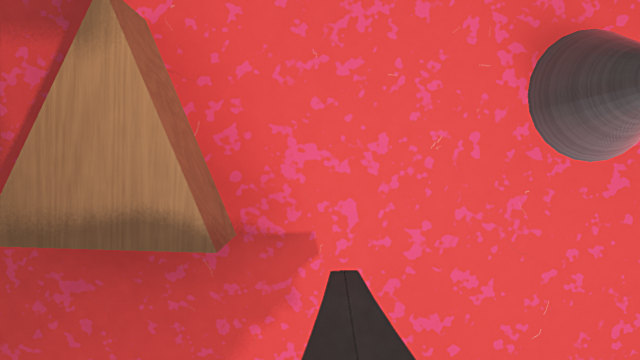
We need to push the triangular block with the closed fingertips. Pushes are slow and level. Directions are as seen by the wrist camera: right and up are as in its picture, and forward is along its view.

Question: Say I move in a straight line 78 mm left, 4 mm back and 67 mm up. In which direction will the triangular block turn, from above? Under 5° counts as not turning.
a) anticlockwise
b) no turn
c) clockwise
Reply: a

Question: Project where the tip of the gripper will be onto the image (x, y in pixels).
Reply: (110, 79)
